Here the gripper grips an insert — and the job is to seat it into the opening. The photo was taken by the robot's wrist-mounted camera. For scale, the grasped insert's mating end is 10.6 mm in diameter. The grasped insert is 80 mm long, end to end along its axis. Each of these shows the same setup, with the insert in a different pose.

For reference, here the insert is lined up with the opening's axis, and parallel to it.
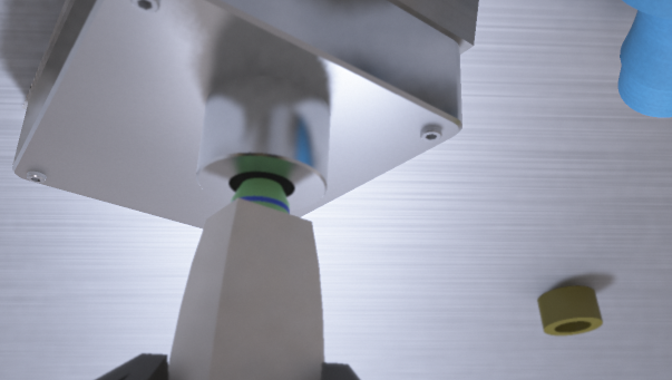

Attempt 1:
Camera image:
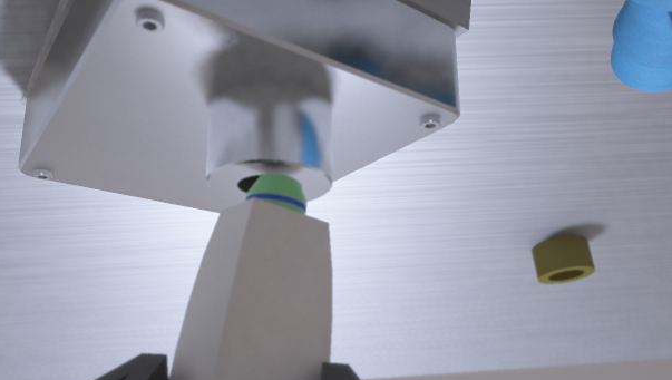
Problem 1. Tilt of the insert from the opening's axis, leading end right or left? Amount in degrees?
right, 7.7°
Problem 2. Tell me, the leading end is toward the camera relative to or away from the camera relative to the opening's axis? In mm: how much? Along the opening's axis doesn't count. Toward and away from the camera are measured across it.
toward, 7.6 mm
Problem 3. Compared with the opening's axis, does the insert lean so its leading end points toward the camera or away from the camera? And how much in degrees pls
toward, 0.7°
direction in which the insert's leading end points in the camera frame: [0.14, -0.96, 0.24]
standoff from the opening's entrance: 1.9 mm

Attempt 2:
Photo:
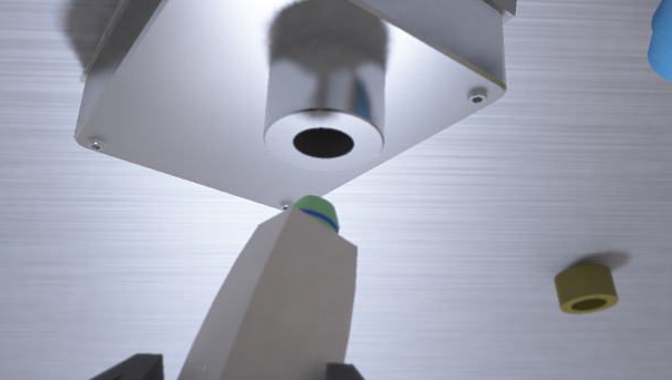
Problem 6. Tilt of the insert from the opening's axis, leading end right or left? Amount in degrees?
right, 13.2°
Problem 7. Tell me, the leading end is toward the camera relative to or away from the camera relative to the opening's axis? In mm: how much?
0.0 mm
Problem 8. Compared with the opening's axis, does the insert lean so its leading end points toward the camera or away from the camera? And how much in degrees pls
away, 7.8°
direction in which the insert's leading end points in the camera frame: [0.28, -0.85, 0.45]
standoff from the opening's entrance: 13.5 mm

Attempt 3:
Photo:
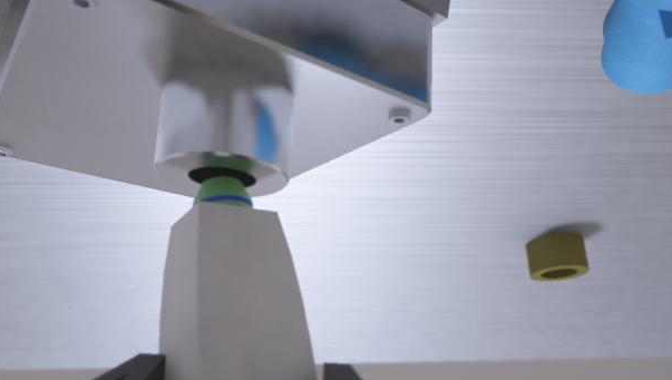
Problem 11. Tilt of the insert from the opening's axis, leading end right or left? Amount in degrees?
left, 8.5°
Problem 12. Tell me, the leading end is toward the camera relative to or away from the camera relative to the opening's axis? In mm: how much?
away, 1.5 mm
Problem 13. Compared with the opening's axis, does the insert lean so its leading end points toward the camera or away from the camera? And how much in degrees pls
away, 7.2°
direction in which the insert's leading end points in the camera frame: [-0.12, -0.95, 0.30]
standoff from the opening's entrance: 0.8 mm

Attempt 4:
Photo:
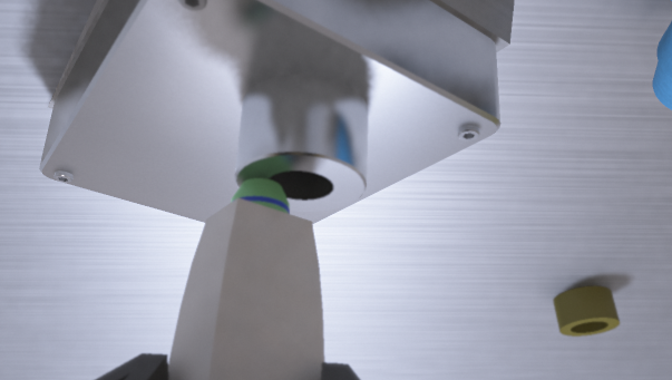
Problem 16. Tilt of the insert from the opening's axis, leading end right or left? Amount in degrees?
0.0°
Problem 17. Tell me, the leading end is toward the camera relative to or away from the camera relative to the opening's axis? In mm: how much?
away, 1.5 mm
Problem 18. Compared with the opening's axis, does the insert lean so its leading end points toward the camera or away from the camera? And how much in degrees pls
0.0°
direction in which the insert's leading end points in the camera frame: [0.05, -0.94, 0.34]
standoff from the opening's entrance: 0.2 mm

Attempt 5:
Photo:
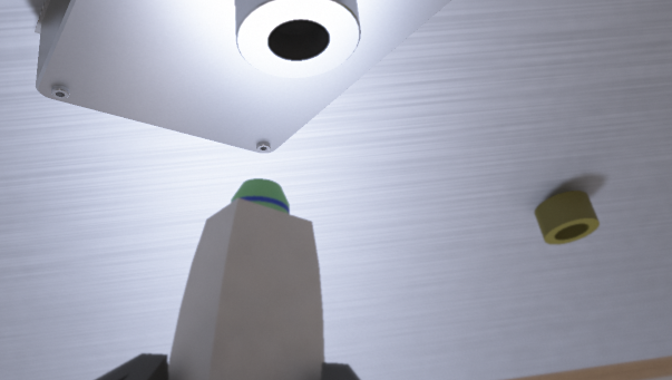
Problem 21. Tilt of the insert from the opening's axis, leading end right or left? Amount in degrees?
right, 7.3°
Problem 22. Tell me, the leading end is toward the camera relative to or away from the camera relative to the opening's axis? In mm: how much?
away, 5.0 mm
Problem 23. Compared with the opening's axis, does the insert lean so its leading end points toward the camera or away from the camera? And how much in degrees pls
toward, 0.1°
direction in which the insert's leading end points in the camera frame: [0.05, -0.94, 0.34]
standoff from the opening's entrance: 27.6 mm

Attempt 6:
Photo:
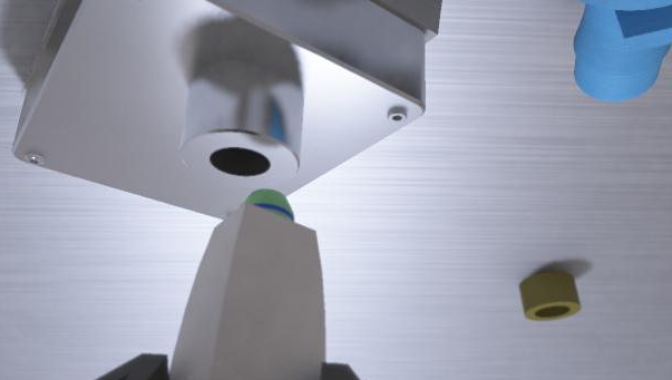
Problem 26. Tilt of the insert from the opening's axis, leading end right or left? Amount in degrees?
right, 2.1°
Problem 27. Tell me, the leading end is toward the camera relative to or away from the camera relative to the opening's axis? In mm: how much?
toward, 3.3 mm
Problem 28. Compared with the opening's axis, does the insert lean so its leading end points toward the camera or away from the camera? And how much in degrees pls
away, 7.4°
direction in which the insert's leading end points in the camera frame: [0.07, -0.88, 0.46]
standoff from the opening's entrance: 8.8 mm

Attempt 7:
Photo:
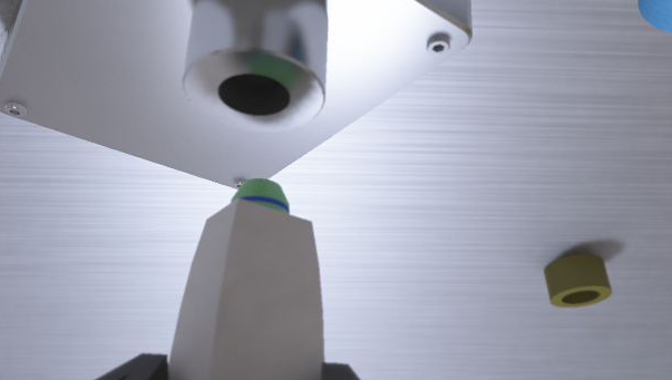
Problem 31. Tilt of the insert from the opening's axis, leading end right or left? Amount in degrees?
0.0°
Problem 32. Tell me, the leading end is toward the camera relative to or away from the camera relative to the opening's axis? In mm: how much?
away, 13.1 mm
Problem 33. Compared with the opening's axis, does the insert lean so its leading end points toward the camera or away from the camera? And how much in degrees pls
0.0°
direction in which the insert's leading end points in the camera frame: [0.05, -0.94, 0.34]
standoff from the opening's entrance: 10.2 mm
